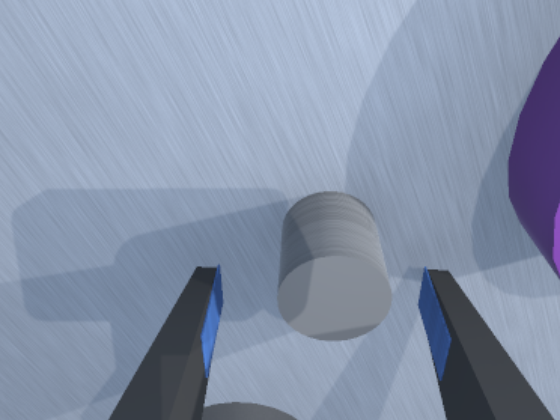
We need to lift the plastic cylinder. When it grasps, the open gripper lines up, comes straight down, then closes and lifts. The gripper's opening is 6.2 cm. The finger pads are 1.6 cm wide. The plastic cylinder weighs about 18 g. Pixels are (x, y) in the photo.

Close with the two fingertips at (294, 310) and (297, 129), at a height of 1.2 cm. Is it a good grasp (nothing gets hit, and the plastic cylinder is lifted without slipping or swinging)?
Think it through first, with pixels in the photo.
Way in: clear.
The fingers overlap it by 1.8 cm from their tips.
Width at the pads: 2.8 cm
Once gripped, the pads press on it about 10° from head-on.
Weight: about 18 g
Center of mass: (331, 262), 1.0 cm horizontally from the middle of where it's gripped
The pads can hold that.
Answer: Yes
